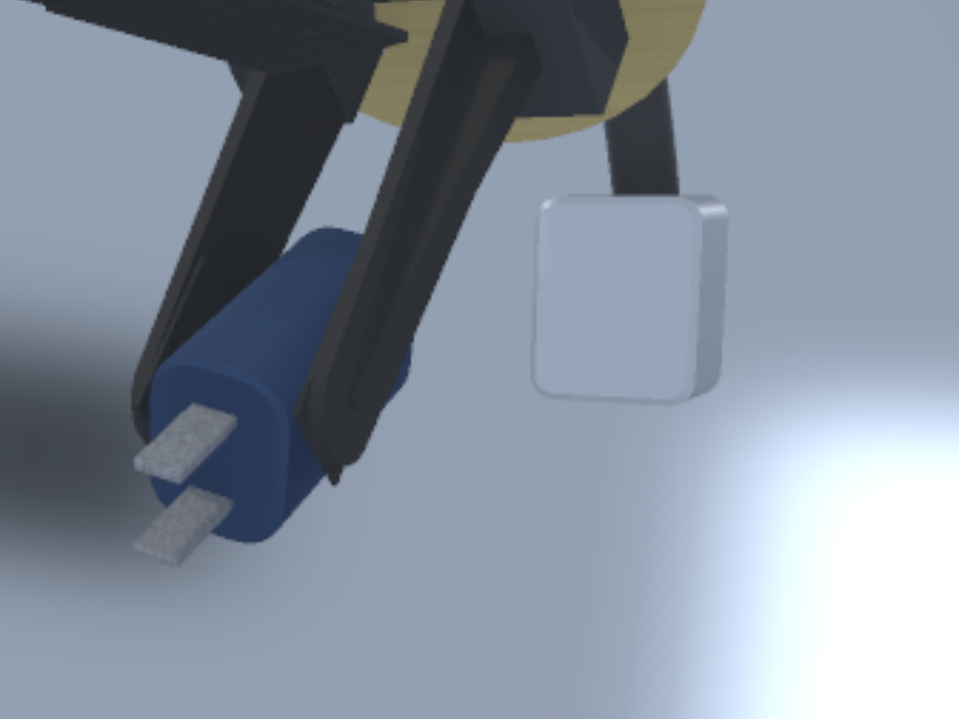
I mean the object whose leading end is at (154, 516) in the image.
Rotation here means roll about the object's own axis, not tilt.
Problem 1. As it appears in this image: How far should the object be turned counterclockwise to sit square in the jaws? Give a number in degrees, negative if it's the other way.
15
